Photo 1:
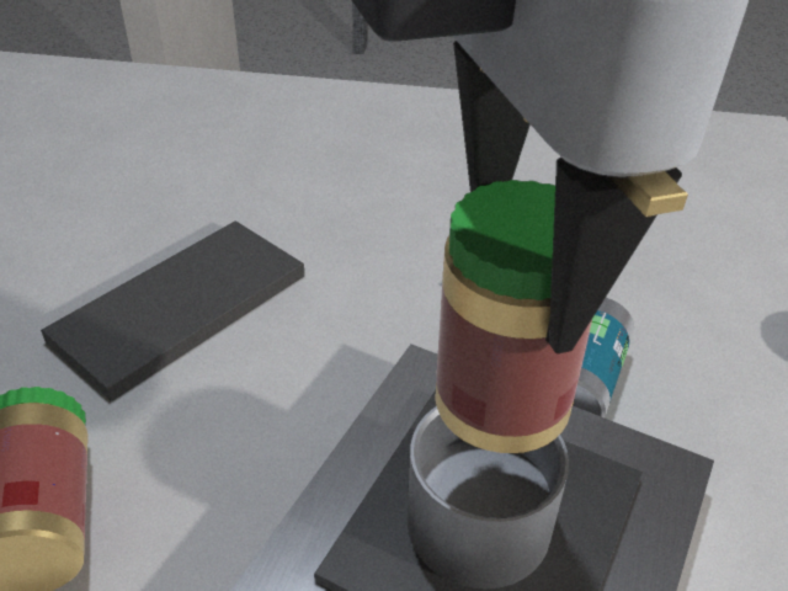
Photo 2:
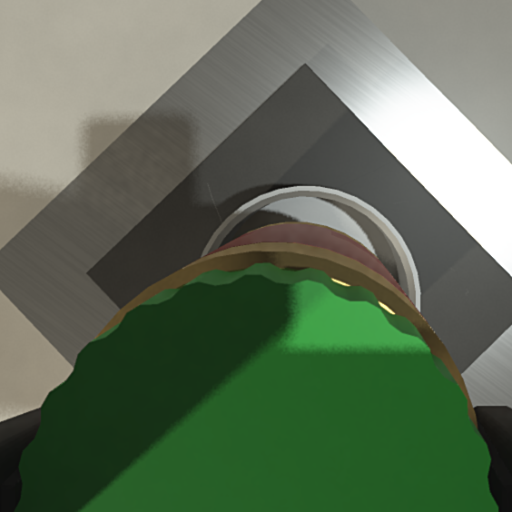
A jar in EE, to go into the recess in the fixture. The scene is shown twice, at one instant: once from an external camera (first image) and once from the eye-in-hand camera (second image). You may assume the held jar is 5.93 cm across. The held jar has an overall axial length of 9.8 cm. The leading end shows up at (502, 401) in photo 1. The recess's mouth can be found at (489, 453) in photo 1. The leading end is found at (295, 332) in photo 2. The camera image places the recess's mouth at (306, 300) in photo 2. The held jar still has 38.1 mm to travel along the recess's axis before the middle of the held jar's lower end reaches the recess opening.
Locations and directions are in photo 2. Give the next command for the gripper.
It's lined up and straight, so push it straight in.
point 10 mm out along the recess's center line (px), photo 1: (491, 439)
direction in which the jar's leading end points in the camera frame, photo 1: [-0.01, 0.74, 0.67]
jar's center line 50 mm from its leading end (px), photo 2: (283, 390)
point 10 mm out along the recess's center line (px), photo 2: (305, 306)
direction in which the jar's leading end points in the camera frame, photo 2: [0.00, 0.04, 1.00]
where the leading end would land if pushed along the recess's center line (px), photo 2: (301, 305)
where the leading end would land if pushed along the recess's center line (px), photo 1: (493, 455)
